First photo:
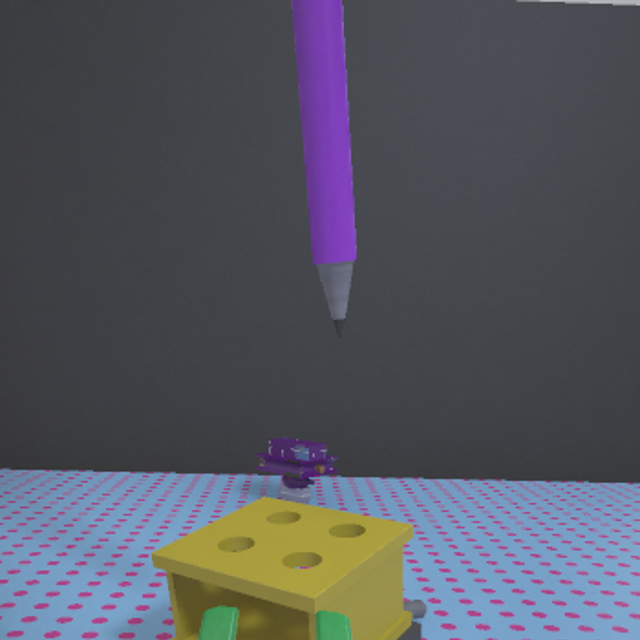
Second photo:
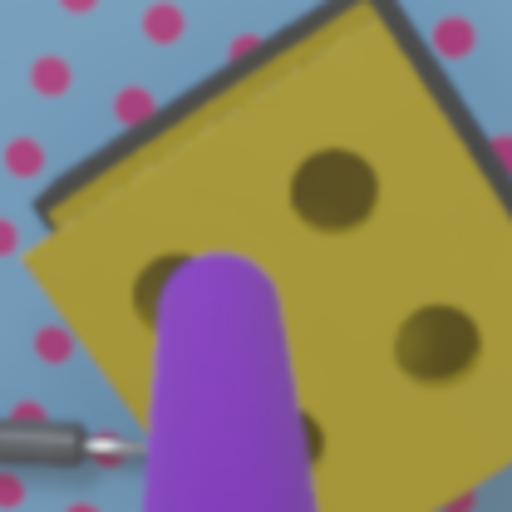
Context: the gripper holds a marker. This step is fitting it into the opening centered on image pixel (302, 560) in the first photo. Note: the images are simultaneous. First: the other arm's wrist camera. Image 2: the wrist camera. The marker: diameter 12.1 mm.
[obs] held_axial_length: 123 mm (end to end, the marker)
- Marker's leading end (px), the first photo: (340, 336)
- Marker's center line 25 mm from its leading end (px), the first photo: (333, 241)
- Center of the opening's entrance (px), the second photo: (334, 192)
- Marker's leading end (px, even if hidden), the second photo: (218, 270)
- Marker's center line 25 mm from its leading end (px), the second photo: (220, 324)
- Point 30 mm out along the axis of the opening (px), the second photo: (341, 231)
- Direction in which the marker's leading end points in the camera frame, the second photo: [-0.06, -0.32, 0.95]
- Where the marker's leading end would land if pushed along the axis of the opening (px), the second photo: (233, 172)
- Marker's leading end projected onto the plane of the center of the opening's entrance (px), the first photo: (347, 554)
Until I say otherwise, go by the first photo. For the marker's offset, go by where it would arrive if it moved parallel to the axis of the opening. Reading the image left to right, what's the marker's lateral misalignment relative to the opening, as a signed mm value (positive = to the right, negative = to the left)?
+14.9 mm
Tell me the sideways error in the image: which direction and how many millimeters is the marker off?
Right, 14.9 mm
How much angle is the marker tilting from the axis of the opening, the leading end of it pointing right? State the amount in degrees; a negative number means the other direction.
+2.3
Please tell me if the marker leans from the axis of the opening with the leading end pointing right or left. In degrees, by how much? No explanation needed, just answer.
2.3° right
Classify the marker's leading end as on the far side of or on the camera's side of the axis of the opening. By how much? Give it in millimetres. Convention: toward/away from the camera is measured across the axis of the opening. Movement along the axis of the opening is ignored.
2.7 mm to the far side
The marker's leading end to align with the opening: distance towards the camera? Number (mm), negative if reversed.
+2.7
